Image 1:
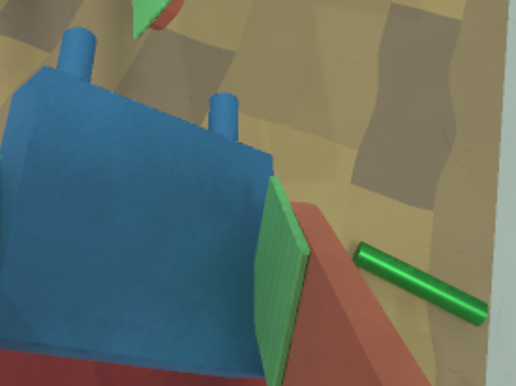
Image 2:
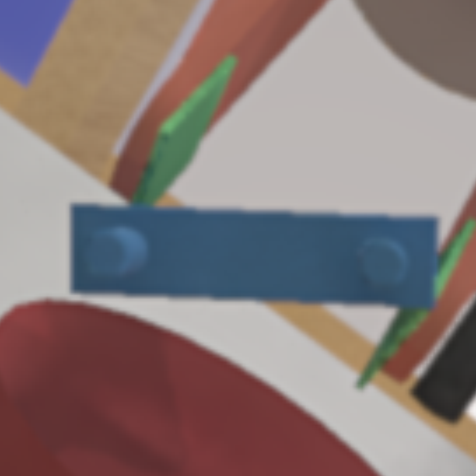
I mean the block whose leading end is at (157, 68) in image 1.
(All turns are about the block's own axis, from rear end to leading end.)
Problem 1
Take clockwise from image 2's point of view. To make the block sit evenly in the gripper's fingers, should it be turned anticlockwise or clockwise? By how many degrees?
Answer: Clockwise, 32 deg

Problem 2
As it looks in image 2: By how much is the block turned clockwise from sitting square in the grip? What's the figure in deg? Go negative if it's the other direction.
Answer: -32

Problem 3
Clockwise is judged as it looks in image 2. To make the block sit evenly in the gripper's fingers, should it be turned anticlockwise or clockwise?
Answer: Clockwise

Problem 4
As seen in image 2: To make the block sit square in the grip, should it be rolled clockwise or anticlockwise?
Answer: Clockwise
